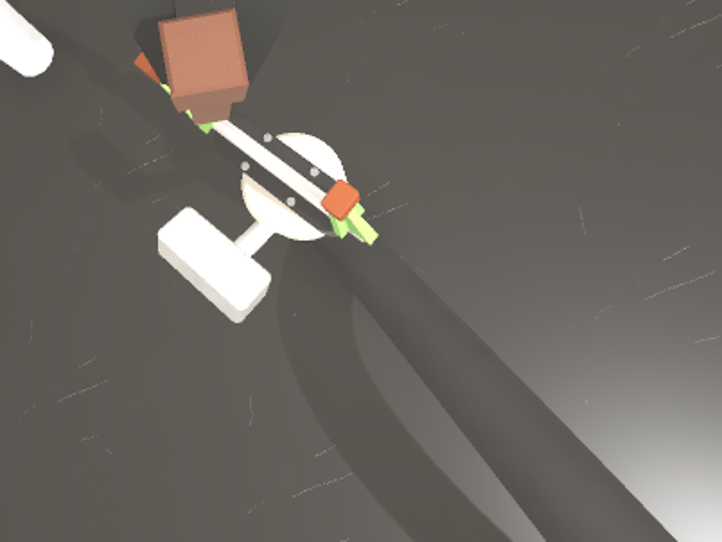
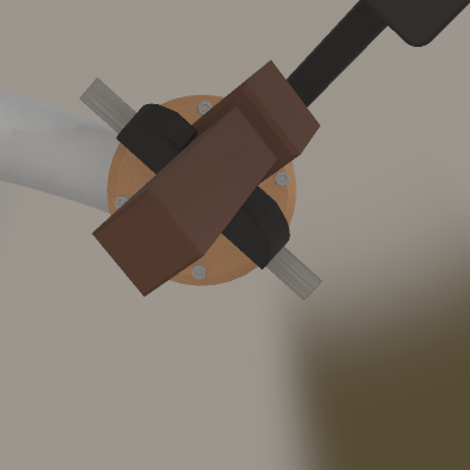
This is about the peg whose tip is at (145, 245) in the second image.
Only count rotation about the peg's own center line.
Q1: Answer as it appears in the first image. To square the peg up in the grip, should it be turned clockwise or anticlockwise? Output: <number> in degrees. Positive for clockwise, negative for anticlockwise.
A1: +11
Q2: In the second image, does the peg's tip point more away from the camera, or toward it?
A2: Toward
